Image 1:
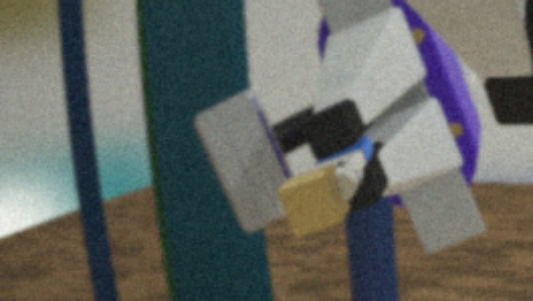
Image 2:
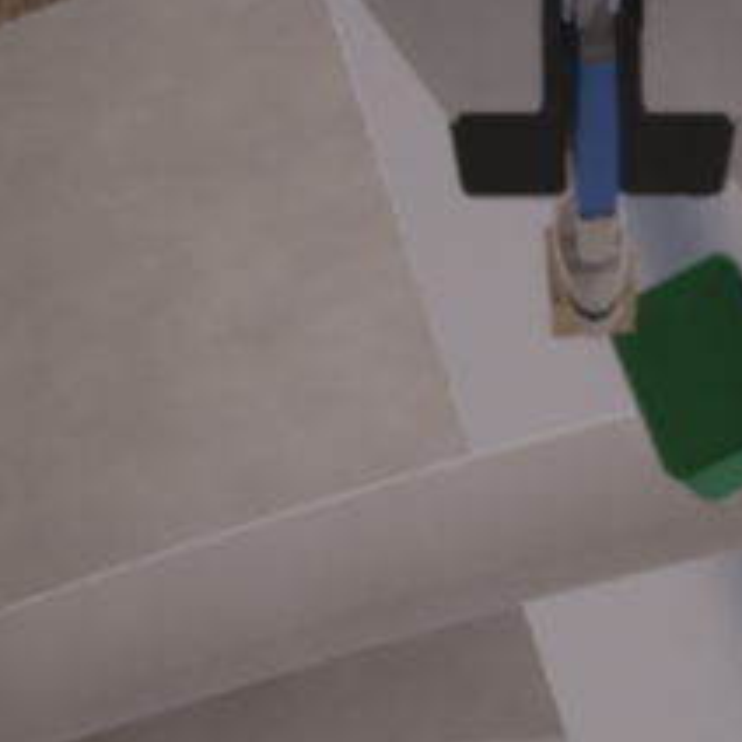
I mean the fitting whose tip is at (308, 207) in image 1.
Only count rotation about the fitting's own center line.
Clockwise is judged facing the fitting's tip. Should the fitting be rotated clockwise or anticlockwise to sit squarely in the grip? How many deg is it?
Anticlockwise, 5°
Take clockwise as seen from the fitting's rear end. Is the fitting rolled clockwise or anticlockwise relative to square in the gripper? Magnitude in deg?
Anticlockwise, 5°
